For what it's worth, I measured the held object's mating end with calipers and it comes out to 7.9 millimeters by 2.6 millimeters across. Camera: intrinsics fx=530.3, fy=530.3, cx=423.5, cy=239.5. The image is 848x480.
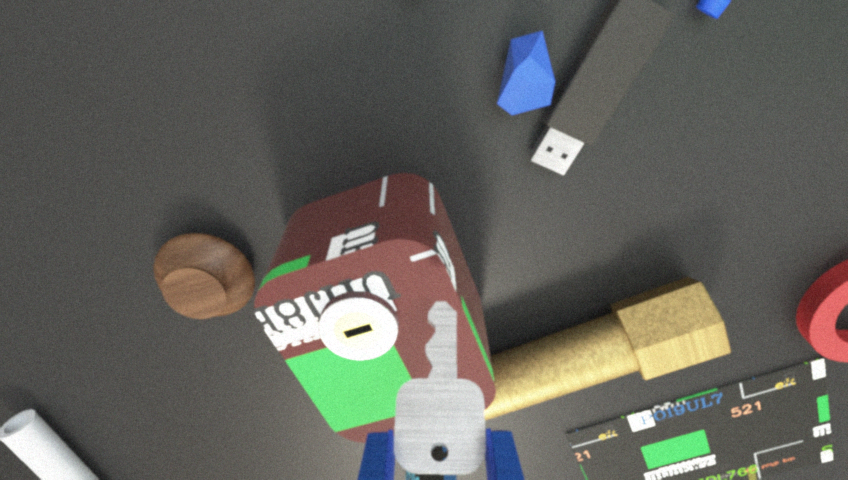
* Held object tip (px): (441, 303)
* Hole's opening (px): (358, 330)
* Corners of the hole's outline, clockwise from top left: (342, 331), (369, 322), (374, 330), (346, 338)
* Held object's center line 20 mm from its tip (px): (440, 380)
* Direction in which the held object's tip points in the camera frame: [0.03, -0.86, 0.51]
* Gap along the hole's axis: 3.7 mm
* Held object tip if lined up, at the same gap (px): (356, 340)
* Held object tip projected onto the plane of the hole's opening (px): (440, 294)
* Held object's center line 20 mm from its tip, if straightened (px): (444, 357)

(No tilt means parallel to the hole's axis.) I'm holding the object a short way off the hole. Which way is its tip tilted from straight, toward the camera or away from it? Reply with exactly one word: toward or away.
toward

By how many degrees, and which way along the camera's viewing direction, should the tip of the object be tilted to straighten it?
28.7° away from the camera

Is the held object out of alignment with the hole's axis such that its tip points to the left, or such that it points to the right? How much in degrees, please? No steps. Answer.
0.1 deg right

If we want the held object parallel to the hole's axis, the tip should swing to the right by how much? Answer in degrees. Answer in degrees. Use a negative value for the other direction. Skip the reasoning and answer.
-0.1

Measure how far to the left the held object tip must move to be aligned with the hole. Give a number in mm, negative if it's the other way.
21.7

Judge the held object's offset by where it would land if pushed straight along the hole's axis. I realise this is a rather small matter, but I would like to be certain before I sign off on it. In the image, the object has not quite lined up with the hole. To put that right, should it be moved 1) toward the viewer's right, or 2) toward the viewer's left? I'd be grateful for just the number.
2

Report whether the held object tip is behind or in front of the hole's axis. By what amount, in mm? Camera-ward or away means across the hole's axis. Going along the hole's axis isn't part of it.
13.7 mm in front

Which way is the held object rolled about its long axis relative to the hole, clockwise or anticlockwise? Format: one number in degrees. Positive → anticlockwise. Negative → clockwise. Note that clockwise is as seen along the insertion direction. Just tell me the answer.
-18.3

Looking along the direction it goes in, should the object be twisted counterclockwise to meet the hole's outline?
Yes.
